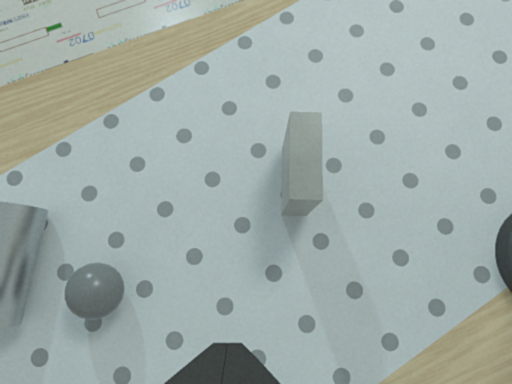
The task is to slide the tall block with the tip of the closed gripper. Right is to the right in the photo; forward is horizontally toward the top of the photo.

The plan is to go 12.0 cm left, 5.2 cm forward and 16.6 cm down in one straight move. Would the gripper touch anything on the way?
Yes
